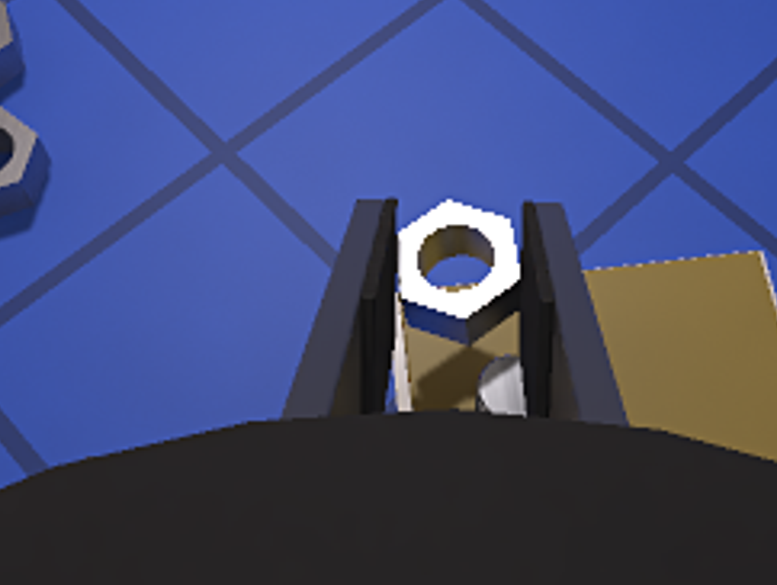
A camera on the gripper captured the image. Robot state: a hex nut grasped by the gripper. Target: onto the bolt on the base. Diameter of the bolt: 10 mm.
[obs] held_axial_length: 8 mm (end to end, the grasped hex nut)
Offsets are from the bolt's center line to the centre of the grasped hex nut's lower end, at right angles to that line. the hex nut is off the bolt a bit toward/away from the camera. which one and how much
away, 14 mm
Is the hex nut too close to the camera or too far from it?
Too far
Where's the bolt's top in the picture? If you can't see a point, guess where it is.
(513, 387)
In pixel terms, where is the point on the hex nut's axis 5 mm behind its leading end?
(457, 270)
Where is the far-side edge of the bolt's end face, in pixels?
(515, 354)
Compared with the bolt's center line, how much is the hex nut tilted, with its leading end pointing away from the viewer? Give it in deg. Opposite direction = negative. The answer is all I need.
-2.6
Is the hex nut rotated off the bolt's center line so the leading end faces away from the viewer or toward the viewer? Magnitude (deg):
Toward, 2.6°
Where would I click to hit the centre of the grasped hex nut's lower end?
(460, 288)
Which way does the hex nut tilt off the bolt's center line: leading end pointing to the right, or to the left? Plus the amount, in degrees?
Right, 5.2°
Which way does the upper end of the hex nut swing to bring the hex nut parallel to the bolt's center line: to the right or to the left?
Right
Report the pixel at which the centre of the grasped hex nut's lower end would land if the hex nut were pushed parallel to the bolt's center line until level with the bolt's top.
(460, 291)
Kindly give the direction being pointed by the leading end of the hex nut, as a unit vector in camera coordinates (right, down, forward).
[0.06, 0.56, 0.83]
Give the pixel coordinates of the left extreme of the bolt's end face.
(477, 384)
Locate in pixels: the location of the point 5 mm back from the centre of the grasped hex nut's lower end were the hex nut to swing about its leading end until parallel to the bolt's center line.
(460, 272)
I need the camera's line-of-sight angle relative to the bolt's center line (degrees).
22.1°
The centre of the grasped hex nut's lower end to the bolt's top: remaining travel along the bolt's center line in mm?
1 mm
